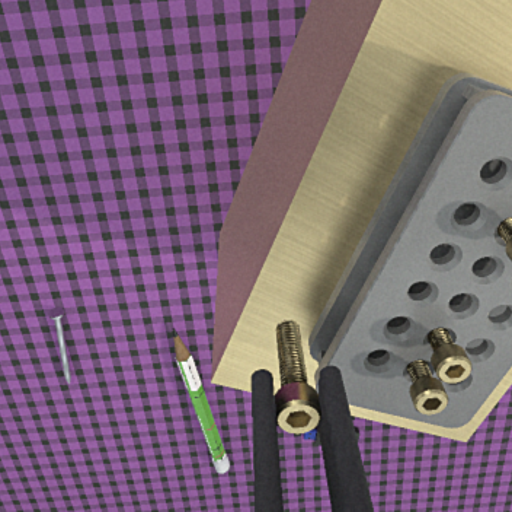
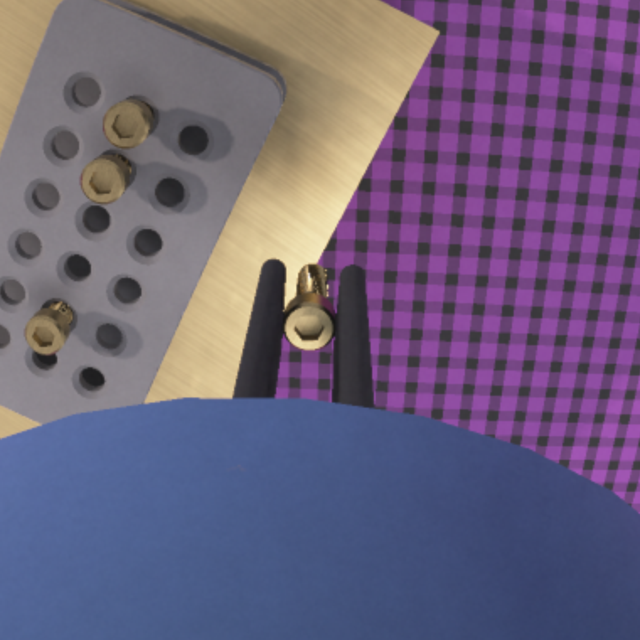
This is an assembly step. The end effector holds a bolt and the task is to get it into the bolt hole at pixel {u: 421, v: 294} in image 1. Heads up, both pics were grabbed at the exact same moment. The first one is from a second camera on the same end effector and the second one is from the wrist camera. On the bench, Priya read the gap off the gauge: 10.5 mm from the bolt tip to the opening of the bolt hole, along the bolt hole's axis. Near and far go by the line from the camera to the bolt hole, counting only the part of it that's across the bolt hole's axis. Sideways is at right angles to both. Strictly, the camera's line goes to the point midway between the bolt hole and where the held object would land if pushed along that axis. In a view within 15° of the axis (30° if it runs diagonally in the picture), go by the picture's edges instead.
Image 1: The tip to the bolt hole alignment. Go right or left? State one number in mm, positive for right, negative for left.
34.3
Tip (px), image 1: (287, 328)
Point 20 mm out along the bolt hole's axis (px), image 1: (450, 353)
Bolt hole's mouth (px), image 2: (146, 244)
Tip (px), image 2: (312, 276)
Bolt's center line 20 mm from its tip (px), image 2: (309, 316)
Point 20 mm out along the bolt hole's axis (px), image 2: (124, 277)
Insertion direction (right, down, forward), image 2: [0.02, -0.43, 0.90]
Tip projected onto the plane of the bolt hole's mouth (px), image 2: (314, 259)
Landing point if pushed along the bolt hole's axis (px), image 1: (284, 299)
